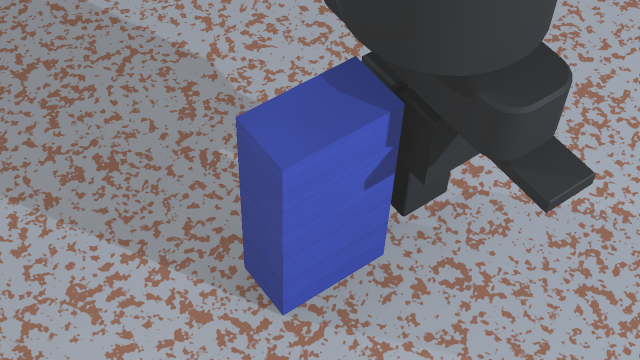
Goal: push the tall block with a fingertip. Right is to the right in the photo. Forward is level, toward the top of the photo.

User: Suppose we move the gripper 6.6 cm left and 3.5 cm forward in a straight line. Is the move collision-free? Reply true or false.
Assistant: false
